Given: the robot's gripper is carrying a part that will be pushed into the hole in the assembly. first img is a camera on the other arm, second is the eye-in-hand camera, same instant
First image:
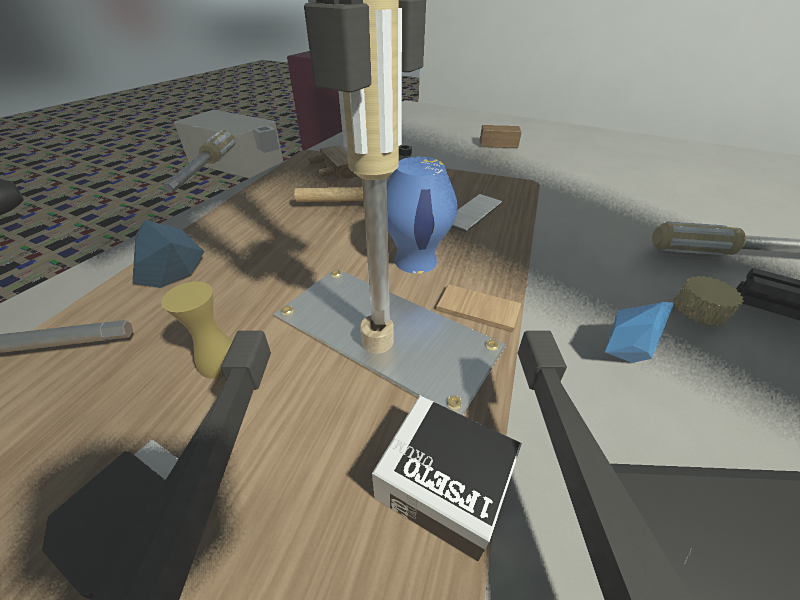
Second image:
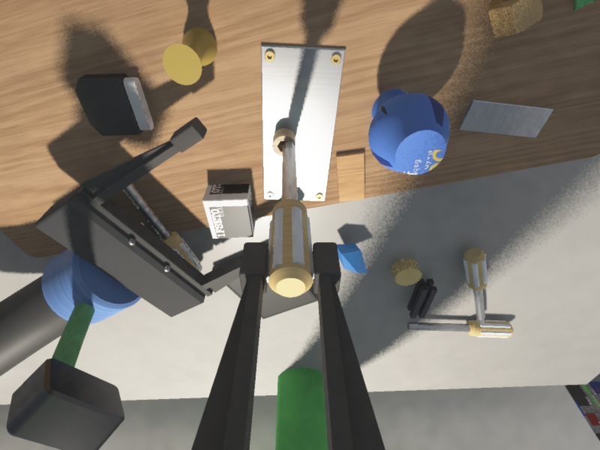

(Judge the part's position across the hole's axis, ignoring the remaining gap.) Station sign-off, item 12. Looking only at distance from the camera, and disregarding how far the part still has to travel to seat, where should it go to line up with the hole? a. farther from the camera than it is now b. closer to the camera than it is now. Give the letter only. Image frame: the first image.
b
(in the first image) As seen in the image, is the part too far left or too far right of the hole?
Too far right
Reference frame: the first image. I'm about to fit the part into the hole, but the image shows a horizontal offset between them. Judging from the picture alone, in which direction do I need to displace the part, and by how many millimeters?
Left, 2.0 mm.
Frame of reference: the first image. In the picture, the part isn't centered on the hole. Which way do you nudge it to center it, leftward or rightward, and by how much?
Leftward, 2.0 mm
